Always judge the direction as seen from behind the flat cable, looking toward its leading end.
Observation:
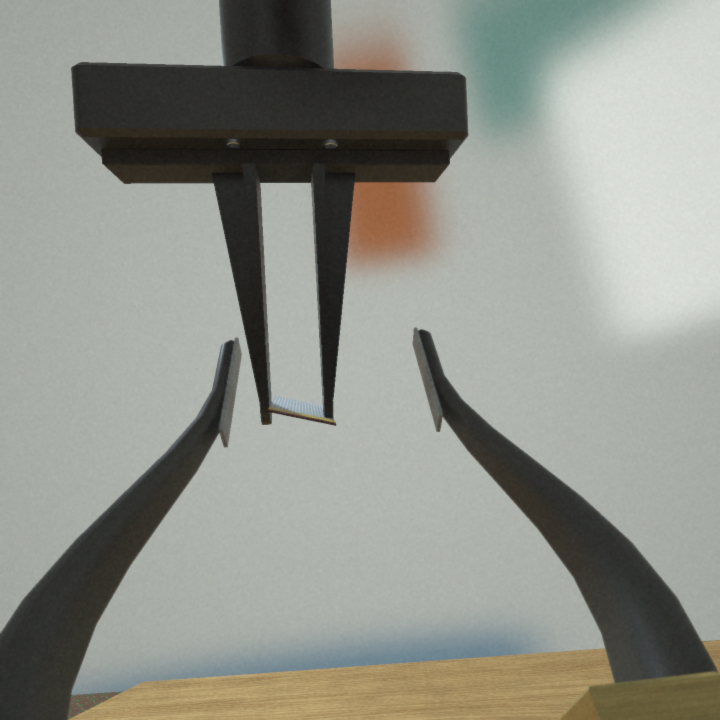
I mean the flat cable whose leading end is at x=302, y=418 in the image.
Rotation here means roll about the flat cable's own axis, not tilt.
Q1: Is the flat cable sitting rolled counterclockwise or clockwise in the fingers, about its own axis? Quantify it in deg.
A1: 15.5 degrees counterclockwise
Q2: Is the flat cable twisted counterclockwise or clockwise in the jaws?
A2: counterclockwise
